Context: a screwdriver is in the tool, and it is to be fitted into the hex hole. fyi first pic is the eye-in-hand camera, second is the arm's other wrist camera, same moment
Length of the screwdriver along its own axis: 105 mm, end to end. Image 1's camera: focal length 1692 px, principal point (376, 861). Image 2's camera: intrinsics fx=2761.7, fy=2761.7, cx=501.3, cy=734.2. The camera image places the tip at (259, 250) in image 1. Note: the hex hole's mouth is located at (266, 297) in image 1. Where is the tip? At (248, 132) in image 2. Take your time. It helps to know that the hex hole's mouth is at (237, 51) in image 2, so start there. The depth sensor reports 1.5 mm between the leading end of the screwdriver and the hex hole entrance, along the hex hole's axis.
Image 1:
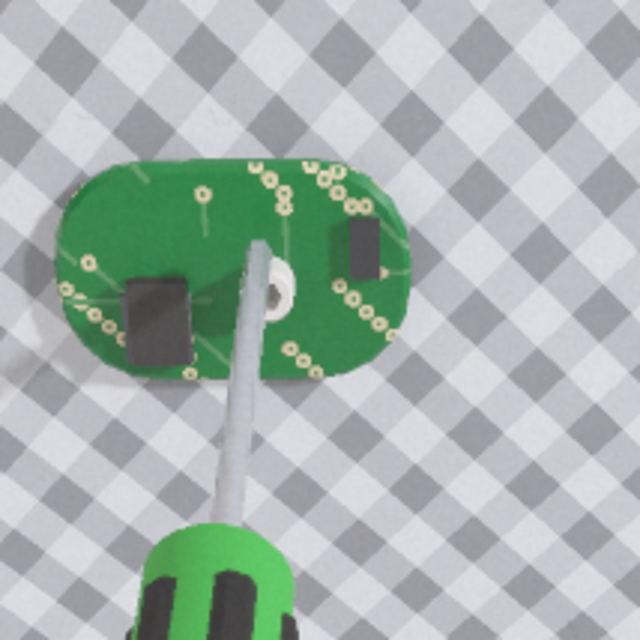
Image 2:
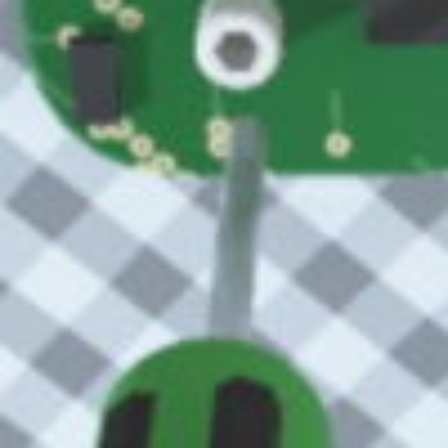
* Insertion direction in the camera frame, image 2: [-0.01, -0.64, 0.77]
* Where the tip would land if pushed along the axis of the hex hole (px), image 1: (259, 245)
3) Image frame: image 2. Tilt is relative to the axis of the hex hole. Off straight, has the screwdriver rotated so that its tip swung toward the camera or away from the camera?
Away from the camera
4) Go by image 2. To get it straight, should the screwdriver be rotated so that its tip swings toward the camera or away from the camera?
Toward the camera
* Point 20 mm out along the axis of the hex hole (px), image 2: (221, 176)
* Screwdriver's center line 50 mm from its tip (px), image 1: (226, 520)
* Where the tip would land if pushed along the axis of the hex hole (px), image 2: (249, 123)
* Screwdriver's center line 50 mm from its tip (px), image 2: (221, 385)
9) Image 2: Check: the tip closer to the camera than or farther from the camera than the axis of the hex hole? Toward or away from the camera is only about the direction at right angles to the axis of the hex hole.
Farther
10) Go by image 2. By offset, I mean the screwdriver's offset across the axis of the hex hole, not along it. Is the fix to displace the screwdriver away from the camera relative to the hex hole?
No
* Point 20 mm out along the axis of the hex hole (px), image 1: (260, 367)
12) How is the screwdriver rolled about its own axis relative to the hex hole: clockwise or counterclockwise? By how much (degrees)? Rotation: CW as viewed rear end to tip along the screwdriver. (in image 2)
Hard to tell from this view: probably between 18° clockwise and 10° counterclockwise. A closer look or another angle would help.
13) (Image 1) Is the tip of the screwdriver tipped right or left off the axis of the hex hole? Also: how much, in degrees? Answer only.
Right, 1°
